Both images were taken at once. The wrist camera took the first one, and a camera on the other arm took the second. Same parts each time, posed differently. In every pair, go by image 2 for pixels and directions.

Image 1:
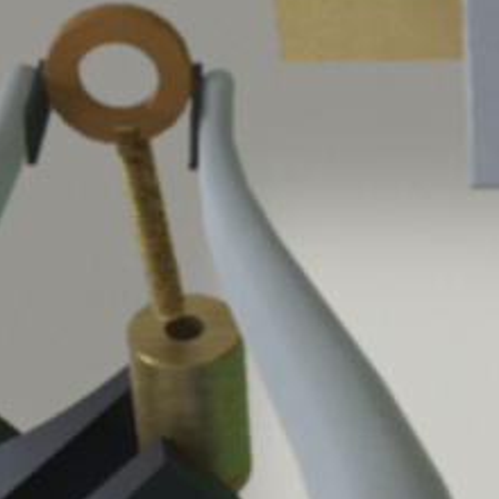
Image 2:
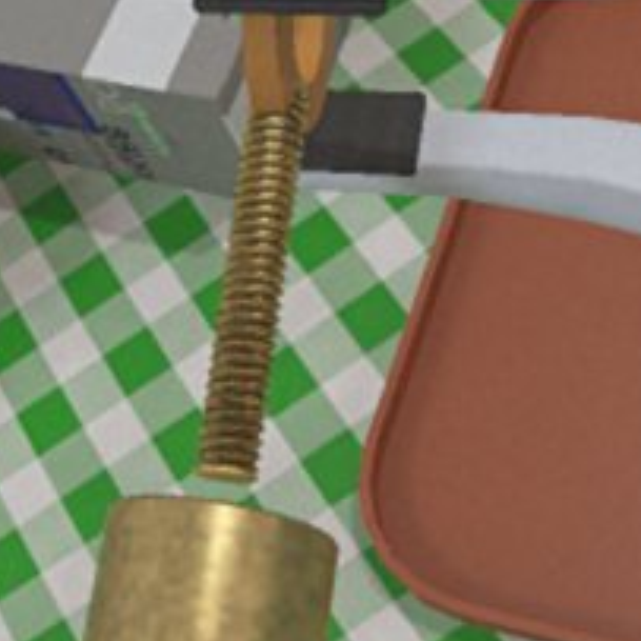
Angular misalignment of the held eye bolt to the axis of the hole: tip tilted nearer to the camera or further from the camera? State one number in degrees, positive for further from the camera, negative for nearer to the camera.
5
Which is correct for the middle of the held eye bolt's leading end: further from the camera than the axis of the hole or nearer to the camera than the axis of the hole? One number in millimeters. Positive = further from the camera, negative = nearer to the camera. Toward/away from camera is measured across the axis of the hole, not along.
-1.8
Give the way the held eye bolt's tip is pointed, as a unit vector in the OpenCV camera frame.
[-0.11, 0.92, -0.37]
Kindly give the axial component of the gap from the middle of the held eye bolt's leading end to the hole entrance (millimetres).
3.3 mm

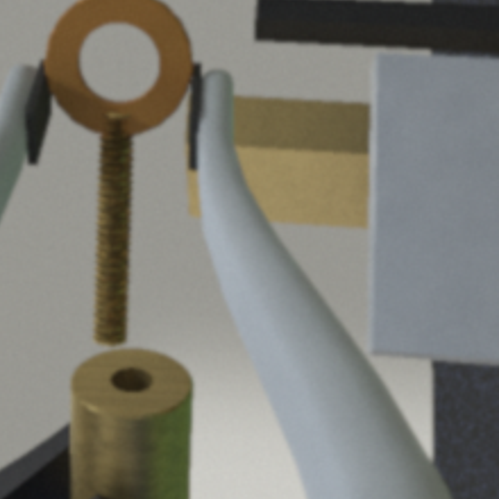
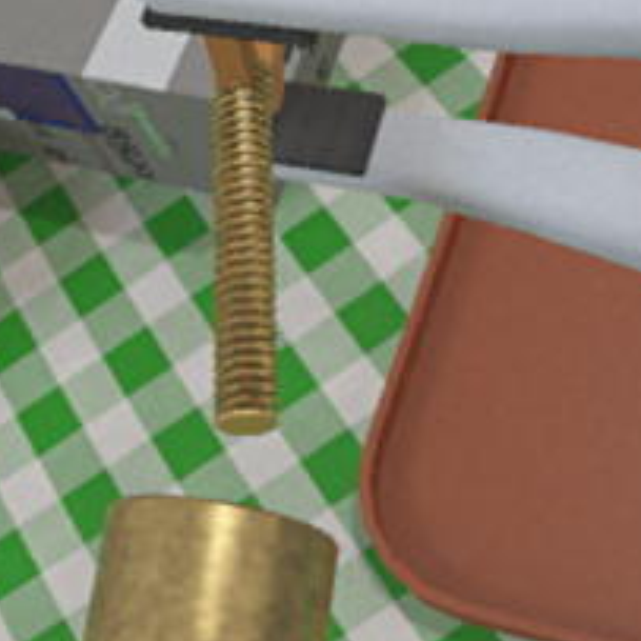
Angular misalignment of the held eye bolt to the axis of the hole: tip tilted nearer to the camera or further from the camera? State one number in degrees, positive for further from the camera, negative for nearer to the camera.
-4
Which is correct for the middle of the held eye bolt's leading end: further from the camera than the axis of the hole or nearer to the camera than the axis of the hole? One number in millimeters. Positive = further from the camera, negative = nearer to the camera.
-3.3
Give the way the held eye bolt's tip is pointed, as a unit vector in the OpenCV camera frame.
[0.04, 0.86, -0.51]
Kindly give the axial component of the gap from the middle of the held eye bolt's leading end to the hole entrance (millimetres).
7.1 mm
